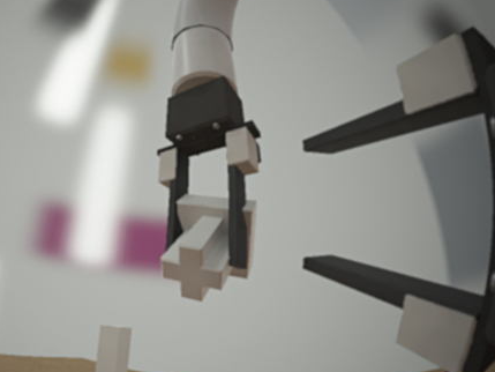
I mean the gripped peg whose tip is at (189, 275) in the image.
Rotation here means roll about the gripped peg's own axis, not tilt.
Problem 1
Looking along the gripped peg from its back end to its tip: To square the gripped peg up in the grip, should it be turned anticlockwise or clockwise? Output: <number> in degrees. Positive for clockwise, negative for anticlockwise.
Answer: 17
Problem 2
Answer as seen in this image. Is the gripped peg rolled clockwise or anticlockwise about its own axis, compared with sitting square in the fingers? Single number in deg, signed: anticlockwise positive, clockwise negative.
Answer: -17
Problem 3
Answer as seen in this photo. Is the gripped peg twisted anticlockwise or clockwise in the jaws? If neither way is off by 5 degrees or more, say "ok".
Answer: Clockwise
